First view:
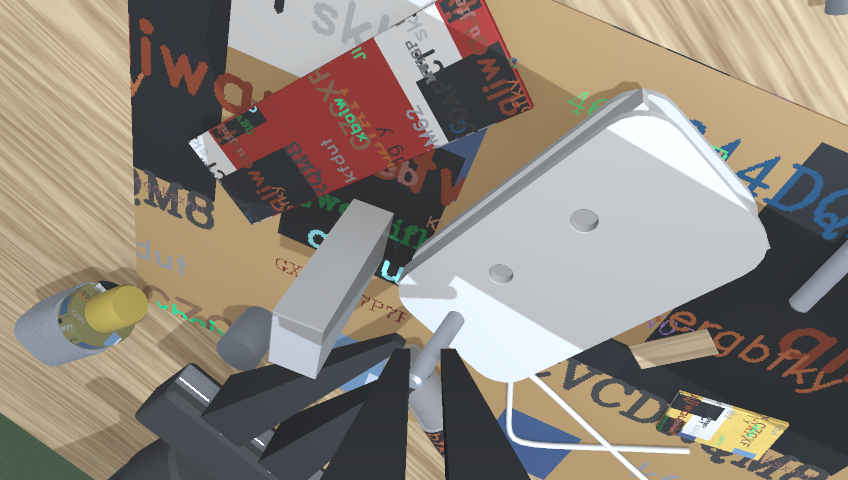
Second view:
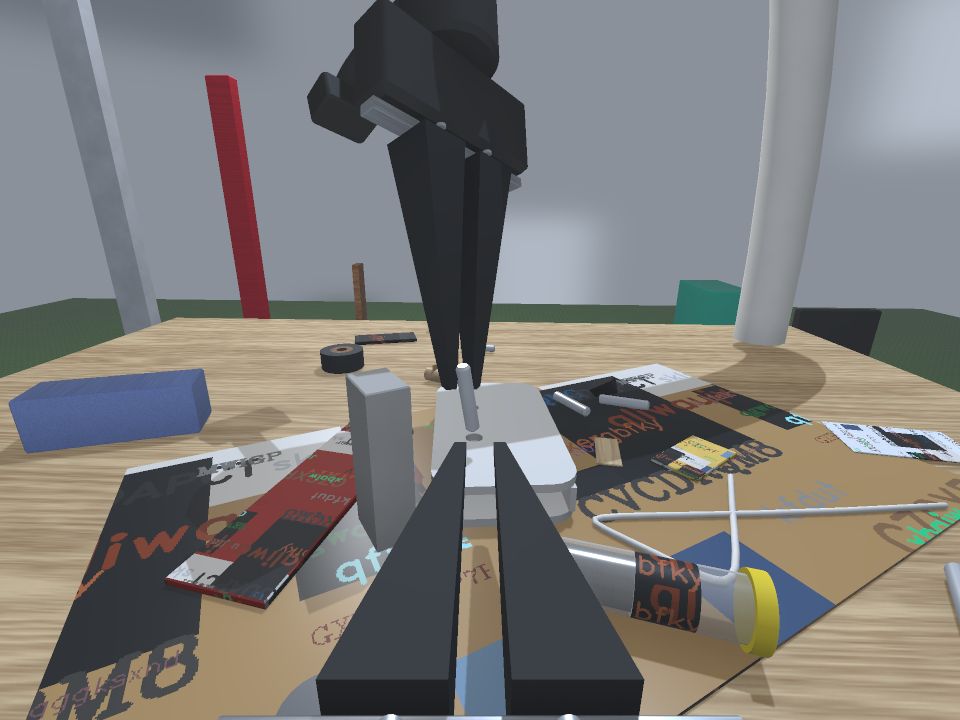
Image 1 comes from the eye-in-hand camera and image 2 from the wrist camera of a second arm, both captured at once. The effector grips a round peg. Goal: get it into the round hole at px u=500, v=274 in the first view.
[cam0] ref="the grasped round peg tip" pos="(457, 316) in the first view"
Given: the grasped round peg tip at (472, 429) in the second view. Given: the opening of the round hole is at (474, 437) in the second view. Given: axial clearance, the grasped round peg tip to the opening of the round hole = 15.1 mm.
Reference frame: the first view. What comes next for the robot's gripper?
Tilt the round peg's back end 12° right and 3° closer to the camera, pivoting on its tip. Move the round peg 11 mm right and 15 mm closer to the camera. Then push it straight in.
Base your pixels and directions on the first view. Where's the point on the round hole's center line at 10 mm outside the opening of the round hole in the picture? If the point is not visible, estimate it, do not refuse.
(496, 290)
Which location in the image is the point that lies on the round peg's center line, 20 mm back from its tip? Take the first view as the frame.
(434, 349)
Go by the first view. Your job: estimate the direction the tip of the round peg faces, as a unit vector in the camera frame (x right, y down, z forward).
[0.46, -0.53, 0.71]
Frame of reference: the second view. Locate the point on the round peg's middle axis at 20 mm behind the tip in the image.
(467, 396)
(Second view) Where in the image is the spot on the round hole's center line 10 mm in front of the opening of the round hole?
(474, 421)
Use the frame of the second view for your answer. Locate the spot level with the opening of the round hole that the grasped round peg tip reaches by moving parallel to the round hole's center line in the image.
(472, 454)
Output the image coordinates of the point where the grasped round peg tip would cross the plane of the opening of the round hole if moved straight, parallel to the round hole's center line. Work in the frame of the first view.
(465, 292)
